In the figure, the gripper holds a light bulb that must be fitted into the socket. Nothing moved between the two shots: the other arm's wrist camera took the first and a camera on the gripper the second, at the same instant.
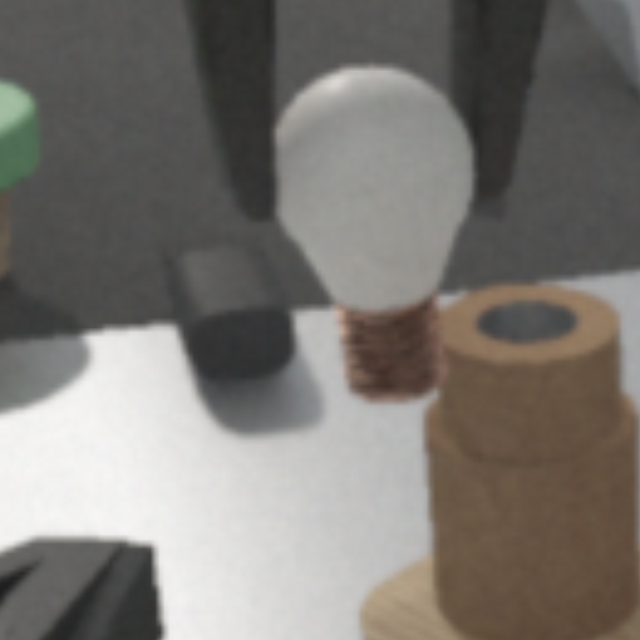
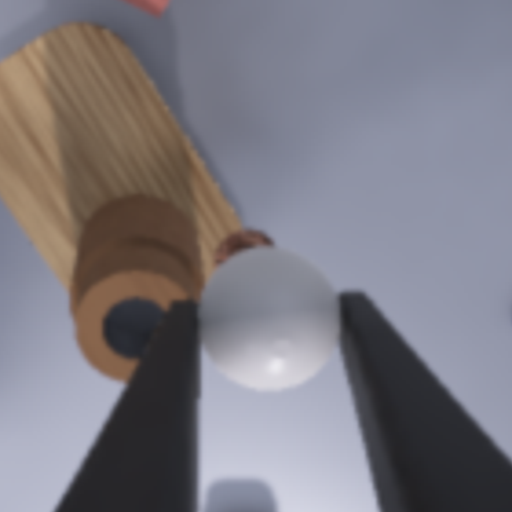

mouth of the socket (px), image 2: [136, 329]
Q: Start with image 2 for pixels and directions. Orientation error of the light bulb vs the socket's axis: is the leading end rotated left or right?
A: left
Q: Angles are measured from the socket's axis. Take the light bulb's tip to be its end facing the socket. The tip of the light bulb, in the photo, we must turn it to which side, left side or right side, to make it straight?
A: right
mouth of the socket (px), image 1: [526, 321]
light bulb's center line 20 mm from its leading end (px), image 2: [263, 303]
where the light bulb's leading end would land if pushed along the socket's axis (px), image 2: [245, 255]
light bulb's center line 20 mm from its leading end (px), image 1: [376, 220]
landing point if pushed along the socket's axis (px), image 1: [397, 394]
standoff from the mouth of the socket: 2 mm
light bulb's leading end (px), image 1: [396, 382]
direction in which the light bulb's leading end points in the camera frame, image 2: [-0.12, -0.29, 0.95]
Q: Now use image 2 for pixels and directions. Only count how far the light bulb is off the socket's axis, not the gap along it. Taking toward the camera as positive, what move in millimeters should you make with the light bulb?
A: -13 mm
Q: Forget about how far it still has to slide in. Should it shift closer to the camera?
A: No
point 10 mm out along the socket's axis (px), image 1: [524, 246]
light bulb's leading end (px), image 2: [245, 259]
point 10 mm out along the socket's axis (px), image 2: [136, 353]
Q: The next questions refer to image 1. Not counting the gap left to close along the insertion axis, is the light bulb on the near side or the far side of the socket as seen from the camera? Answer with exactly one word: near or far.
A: near
